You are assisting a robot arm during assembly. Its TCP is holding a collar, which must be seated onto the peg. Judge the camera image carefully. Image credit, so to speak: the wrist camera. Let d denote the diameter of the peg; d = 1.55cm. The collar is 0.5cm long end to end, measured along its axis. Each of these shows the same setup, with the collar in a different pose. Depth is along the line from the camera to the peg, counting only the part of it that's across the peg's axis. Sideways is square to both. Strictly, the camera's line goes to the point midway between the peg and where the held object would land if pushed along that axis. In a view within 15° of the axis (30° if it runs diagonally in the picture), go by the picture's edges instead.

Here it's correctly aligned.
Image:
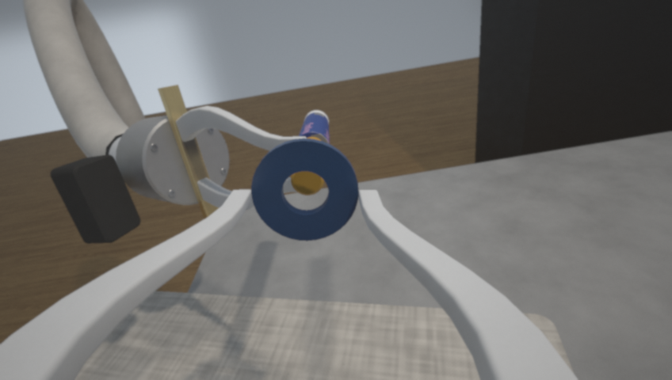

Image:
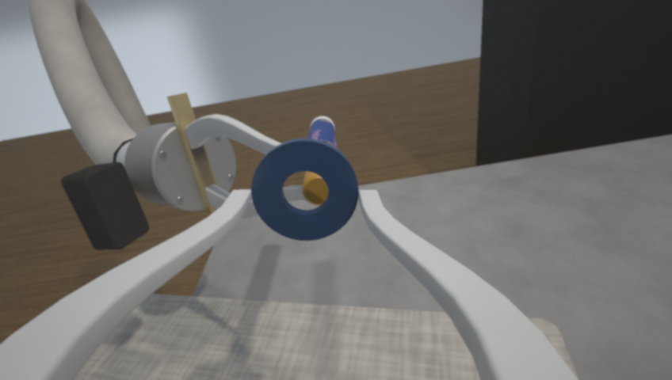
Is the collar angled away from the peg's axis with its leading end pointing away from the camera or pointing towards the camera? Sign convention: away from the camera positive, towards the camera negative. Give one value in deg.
0
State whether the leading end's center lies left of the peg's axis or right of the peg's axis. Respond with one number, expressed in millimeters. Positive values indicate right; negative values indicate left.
-5.7
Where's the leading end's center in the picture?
(305, 189)

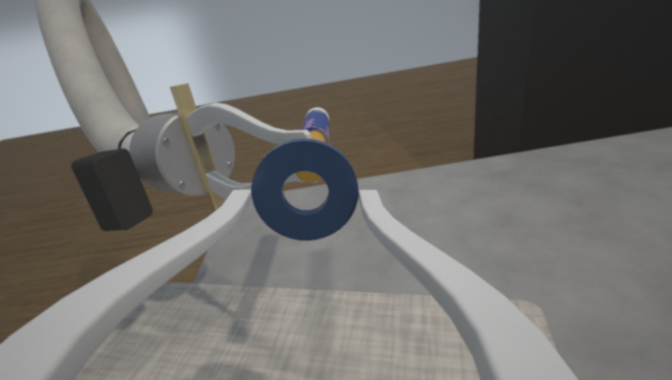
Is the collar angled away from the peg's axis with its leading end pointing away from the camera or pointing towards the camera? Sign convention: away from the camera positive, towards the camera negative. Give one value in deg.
0
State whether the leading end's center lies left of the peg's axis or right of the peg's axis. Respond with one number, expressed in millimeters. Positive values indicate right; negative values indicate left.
-0.1
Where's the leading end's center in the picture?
(305, 189)

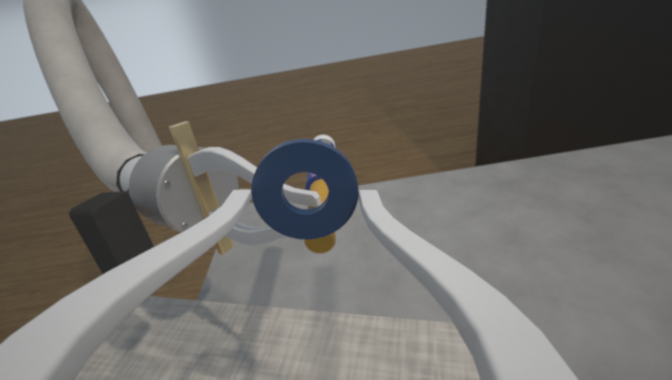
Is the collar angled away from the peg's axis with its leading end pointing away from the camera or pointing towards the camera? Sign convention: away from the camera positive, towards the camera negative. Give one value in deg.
0
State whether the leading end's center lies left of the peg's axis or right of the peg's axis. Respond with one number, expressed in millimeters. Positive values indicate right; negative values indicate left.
-8.1
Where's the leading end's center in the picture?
(305, 189)

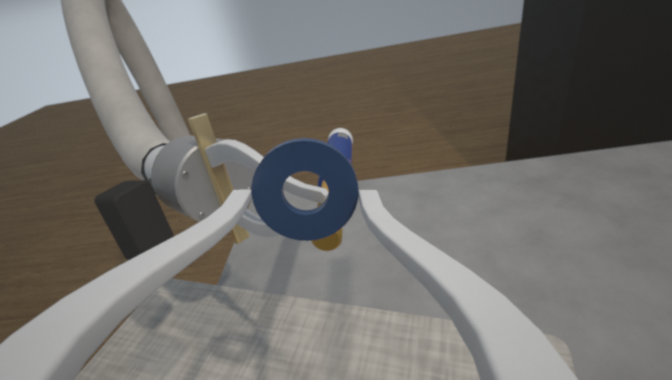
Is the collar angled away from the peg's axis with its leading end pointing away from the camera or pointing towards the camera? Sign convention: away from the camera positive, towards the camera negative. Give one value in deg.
6
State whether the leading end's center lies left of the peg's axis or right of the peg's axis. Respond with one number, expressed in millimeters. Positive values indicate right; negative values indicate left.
-13.7
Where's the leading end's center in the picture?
(305, 189)

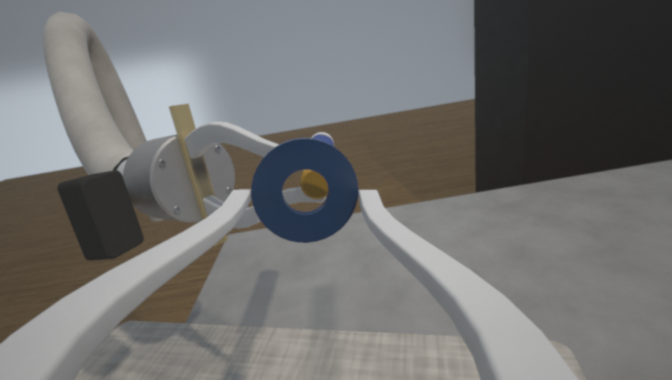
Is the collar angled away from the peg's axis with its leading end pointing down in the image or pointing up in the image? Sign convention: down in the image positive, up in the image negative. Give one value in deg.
1
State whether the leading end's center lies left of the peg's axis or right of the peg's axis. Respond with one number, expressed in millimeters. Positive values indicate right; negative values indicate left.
-4.7
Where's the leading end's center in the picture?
(305, 189)

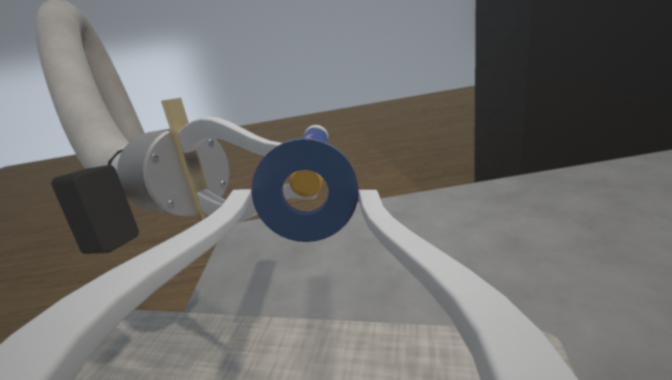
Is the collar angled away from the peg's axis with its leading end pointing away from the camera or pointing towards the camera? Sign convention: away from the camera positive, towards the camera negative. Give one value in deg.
0
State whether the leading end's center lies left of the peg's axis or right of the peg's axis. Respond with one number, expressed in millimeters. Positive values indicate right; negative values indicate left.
0.7
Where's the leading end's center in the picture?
(305, 189)

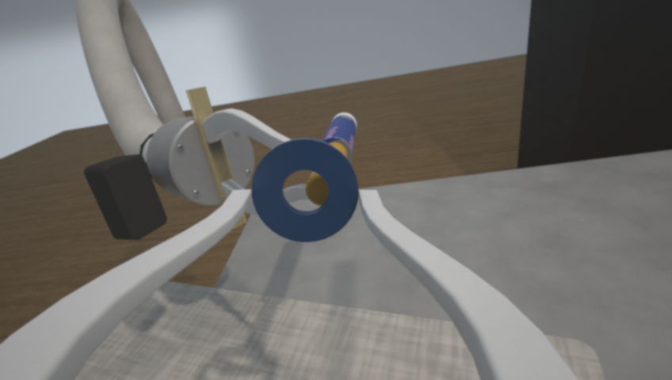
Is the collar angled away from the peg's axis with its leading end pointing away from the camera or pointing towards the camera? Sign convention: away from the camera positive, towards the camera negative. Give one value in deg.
7
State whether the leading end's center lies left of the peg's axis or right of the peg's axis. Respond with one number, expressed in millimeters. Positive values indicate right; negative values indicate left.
-7.0
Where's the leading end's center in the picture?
(305, 189)
